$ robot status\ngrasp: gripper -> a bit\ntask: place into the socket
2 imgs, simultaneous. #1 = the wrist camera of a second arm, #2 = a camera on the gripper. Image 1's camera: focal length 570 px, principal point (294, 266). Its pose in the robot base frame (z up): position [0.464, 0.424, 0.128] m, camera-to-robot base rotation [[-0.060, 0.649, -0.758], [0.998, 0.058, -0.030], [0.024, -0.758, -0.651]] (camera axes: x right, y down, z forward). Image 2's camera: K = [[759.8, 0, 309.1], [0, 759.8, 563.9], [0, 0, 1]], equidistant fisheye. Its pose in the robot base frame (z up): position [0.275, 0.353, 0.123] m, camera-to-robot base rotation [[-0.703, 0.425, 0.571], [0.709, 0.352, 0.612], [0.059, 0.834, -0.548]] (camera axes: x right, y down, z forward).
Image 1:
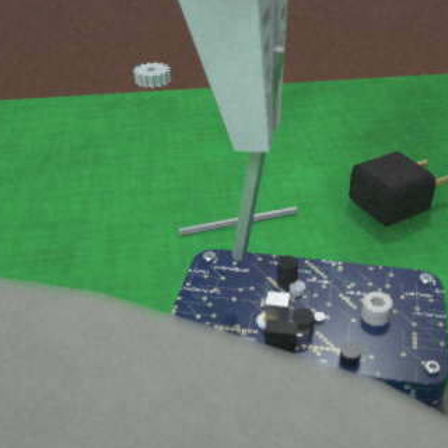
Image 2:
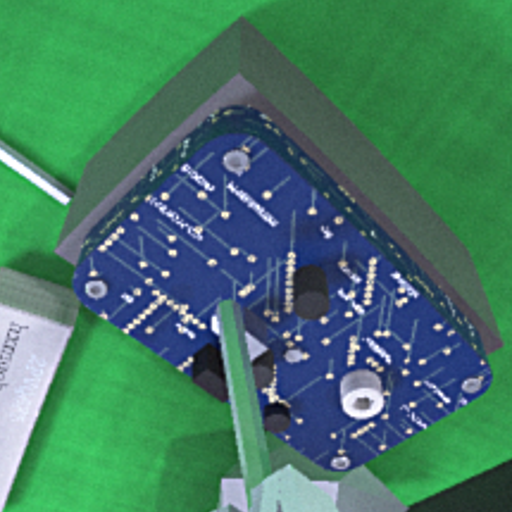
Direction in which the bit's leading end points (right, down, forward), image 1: [-0.20, 0.74, 0.64]
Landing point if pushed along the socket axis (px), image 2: (228, 276)
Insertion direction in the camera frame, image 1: [-0.02, 0.76, 0.65]
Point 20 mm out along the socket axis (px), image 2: (374, 478)
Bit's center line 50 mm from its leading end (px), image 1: (267, 100)

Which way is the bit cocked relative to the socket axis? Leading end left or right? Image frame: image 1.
Left

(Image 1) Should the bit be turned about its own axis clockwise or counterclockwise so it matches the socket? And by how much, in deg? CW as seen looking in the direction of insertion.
Can't tell exactly from this view: probably between 4.0° clockwise and 27.0° counterclockwise. I'd look again from closer, or from another side.
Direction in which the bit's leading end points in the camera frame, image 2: [-0.18, -0.88, 0.44]
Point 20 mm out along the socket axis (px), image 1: (386, 248)
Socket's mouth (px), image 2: (363, 404)

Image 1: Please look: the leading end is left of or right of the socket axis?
Left

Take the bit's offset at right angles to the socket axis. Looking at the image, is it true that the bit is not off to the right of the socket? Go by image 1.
Yes
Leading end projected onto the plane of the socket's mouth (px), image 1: (239, 279)
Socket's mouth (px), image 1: (378, 300)
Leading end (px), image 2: (227, 306)
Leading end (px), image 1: (238, 256)

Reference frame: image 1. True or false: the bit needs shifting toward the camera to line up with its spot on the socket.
True
